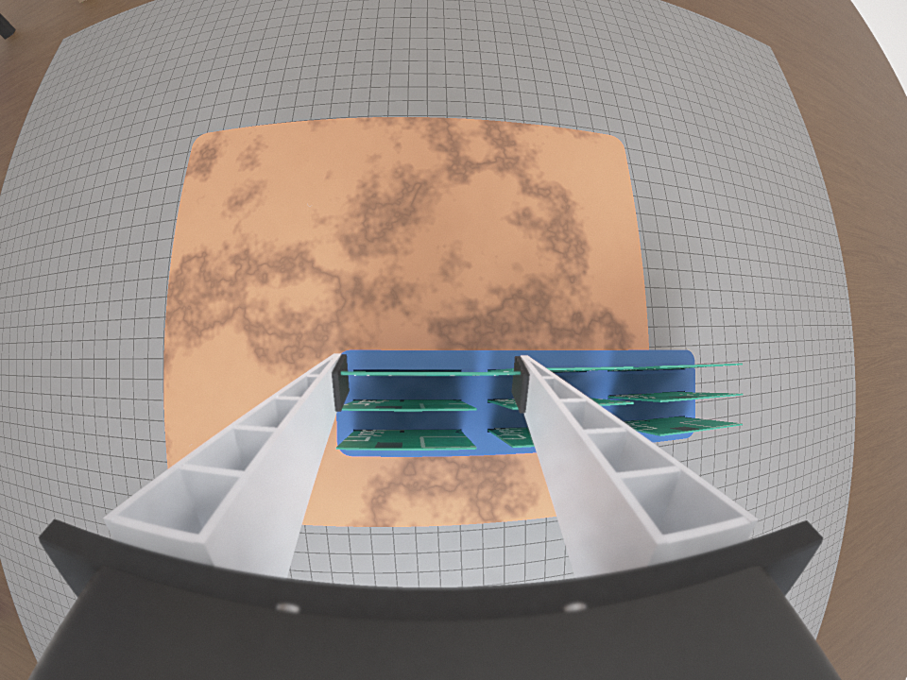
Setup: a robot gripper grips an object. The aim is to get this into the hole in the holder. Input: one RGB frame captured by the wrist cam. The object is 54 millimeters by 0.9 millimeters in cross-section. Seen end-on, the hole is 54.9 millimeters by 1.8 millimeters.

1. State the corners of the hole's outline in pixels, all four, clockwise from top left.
(354, 369), (460, 369), (460, 373), (354, 373)
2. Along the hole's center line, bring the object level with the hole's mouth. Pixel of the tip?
(423, 375)
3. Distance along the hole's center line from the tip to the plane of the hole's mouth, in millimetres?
Hard to tell when looking along the axis: roughly 0 to 5 mm. A side view would settle it.
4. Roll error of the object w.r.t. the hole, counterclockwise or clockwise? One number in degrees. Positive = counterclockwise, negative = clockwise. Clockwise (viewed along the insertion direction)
0
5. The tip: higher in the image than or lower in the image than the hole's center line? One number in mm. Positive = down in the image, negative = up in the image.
1.6
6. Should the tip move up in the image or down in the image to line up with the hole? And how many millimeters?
Up, 1.6 mm
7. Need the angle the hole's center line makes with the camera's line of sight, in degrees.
1°
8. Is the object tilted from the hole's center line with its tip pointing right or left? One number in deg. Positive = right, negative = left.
0
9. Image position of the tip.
(423, 375)
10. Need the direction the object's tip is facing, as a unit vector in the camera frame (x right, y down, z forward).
[-0.10, 0.09, 0.99]
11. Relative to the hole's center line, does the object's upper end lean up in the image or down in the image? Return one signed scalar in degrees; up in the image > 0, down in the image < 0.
0
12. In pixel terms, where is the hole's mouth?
(407, 371)
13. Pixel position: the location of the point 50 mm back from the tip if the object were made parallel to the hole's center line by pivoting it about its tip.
(426, 374)
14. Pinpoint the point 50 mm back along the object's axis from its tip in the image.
(427, 374)
